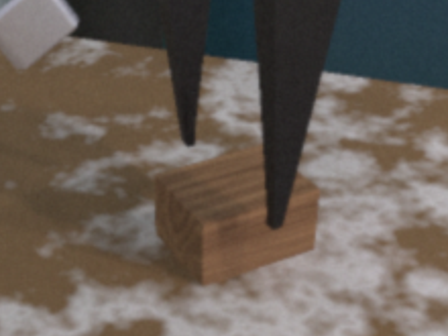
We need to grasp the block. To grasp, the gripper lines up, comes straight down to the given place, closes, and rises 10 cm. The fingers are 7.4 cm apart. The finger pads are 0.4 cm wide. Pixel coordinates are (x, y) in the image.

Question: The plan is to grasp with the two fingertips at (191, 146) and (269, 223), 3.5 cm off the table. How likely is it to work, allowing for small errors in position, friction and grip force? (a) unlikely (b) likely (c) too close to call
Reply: c
